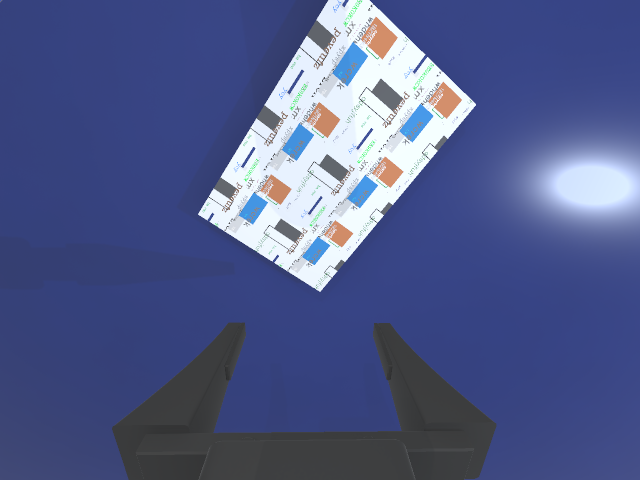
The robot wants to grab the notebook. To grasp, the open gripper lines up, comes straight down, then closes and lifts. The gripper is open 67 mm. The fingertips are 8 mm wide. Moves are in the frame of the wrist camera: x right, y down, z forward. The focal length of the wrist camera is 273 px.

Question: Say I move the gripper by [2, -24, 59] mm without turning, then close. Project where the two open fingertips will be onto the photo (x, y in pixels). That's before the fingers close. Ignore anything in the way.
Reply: [270, 269] and [360, 270]

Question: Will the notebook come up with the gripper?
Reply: No
